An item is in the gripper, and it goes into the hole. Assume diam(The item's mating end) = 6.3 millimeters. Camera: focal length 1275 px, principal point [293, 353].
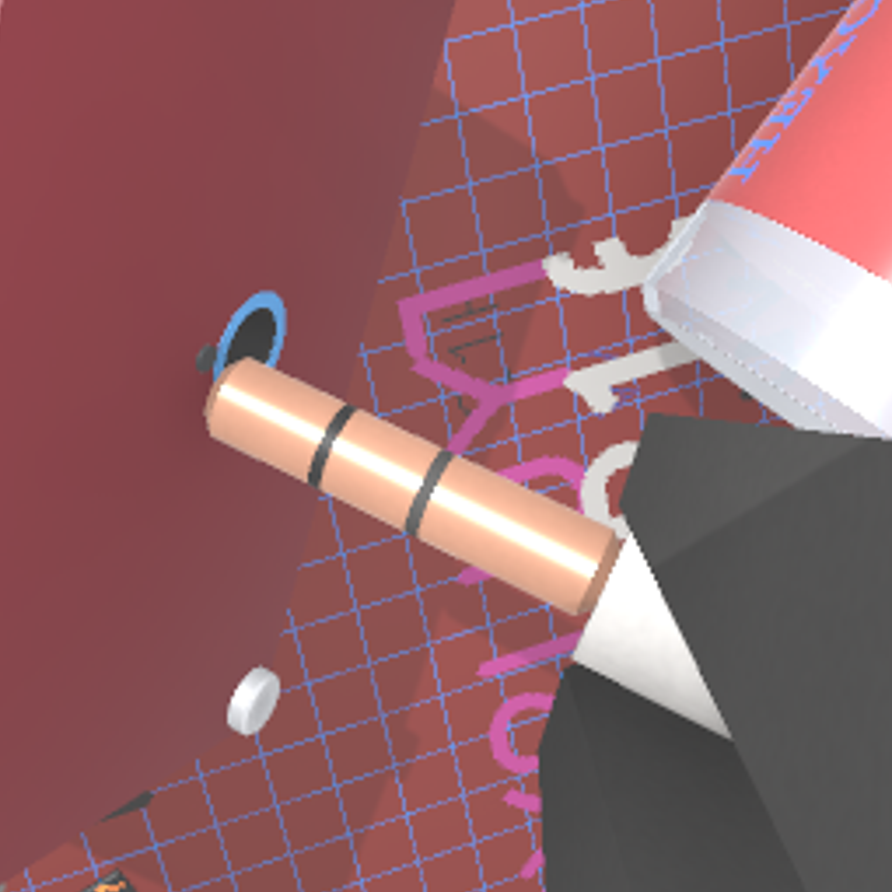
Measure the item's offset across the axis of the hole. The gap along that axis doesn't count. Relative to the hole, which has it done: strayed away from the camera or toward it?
toward
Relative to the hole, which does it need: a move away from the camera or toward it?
away
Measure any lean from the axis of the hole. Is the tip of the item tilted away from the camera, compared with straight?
No
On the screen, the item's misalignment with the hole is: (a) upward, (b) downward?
(b) downward
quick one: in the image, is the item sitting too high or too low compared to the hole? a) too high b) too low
b
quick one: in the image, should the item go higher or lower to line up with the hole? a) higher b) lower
a
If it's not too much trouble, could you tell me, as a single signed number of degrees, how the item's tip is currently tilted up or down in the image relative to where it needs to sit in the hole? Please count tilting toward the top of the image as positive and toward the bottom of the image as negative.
+2°
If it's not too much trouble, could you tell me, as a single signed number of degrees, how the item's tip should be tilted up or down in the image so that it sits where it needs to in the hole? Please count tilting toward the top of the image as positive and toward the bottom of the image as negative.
-2°
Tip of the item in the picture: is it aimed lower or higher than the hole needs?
higher
